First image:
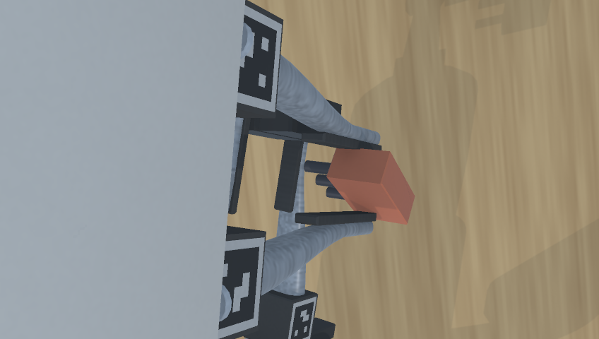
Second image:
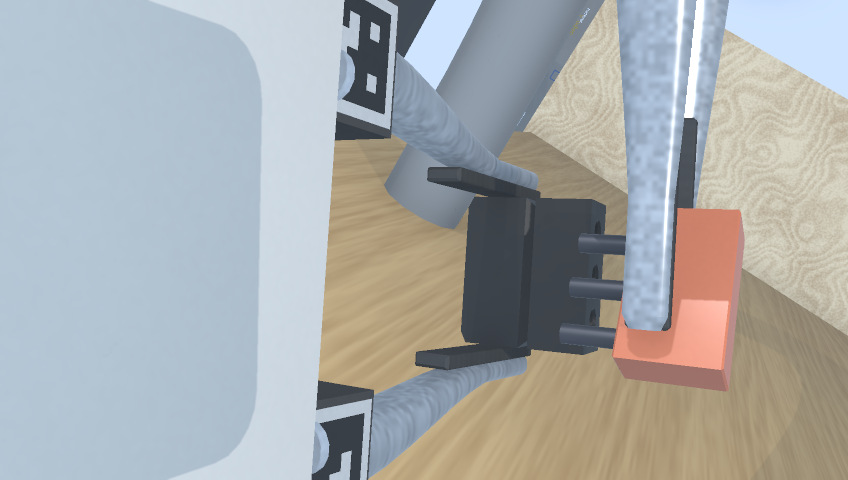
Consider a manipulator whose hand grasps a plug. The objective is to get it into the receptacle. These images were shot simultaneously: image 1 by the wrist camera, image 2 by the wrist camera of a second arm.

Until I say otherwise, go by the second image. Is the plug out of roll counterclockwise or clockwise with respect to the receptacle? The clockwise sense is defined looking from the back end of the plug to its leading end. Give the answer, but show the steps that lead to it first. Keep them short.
Across its leading end, its midline runs from (560, 341) to (582, 235)
Matched to the receptacle, that would run from (568, 346) to (575, 228)
So it's rolled about 25° clockwise
So: clockwise

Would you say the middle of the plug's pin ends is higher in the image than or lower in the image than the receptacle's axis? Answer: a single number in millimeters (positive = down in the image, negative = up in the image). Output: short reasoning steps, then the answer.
Leading end at (571, 287), receptacle at (595, 277)
Gap along the axis ≈ 0.4 mm
Pushed straight in, it lands at (569, 286)
Its miss has a component of 11.2 px down in the image
Scale that way ≈ 5.86 px/mm
Offset = 11.2 / 5.86 = 1.9 mm
So: 1.9

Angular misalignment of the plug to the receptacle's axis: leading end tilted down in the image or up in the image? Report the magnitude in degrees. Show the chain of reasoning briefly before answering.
Leading end at (571, 287)
20 mm back along its center line: (703, 297)
If it were straight, that would be at (704, 296)
The difference has a component of 0.7 px down in the image
At about 6.75 px/mm, that's 0.7 / 6.75 = 0.1 mm
Its back end leans asin(0.1 / 20) = 0° that way
So: 0°

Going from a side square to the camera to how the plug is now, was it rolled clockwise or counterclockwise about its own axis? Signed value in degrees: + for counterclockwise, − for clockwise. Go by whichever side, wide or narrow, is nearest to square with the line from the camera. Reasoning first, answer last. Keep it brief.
Across its leading end, its midline runs from (560, 341) to (582, 235)
Square to the camera, that would run from (567, 346) to (576, 228)
So it's rolled about 24° clockwise
So: -24

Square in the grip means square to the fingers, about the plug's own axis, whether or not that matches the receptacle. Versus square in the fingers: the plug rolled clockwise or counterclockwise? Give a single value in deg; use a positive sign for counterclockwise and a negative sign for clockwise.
-25

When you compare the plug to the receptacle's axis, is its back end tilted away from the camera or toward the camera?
toward

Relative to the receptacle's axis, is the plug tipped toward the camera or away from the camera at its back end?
toward

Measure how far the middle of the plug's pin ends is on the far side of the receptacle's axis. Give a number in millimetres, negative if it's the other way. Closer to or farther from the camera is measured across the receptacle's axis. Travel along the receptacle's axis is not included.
-17.4

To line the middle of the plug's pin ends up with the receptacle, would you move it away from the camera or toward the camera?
away

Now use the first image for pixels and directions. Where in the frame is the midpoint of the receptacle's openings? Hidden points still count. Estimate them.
(318, 117)

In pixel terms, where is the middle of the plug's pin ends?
(318, 179)

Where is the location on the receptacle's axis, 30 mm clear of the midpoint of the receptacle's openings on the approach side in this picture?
(422, 118)

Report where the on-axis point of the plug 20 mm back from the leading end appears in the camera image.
(384, 188)

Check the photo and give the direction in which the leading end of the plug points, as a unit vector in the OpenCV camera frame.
[-0.86, -0.11, 0.50]

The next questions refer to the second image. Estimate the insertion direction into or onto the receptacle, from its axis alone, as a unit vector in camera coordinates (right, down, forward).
[-0.90, -0.05, 0.43]

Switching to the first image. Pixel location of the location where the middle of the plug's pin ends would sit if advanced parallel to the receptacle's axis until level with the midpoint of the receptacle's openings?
(316, 179)

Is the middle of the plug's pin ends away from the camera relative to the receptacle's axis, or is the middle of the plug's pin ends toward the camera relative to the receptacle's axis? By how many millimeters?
away, 0.7 mm

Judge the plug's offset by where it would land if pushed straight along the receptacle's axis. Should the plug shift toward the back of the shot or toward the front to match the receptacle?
Toward the front
